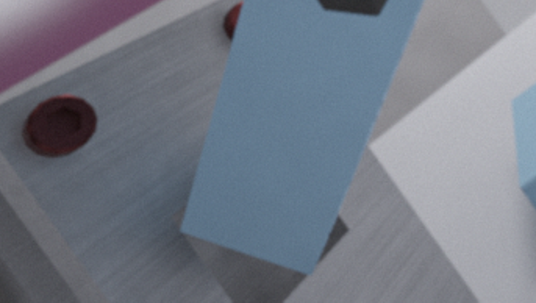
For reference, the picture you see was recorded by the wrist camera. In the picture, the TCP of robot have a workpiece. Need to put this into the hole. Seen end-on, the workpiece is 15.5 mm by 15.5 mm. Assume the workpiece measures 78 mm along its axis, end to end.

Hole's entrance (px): (268, 223)
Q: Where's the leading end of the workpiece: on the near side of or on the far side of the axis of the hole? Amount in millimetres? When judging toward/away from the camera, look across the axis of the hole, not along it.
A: 2 mm to the near side
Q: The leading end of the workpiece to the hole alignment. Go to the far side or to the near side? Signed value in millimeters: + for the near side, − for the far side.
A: -2
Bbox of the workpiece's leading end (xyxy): [188, 147, 346, 272]
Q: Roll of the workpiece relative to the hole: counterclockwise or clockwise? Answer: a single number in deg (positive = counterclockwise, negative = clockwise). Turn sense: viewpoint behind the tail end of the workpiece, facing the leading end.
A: 19
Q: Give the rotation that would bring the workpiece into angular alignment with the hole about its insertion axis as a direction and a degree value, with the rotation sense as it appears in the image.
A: clockwise 19 deg
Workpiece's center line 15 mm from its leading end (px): (305, 116)
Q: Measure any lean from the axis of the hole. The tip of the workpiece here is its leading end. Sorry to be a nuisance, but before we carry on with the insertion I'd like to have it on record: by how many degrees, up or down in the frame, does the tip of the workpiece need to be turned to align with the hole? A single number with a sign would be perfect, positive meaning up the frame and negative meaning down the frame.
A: +30°
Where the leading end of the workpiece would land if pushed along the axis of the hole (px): (246, 219)
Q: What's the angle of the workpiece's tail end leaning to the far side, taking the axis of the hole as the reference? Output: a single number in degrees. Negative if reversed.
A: -1
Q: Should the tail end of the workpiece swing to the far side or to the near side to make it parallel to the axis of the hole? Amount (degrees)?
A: 1 deg to the far side
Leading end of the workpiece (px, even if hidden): (274, 205)
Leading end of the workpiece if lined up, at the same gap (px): (296, 209)
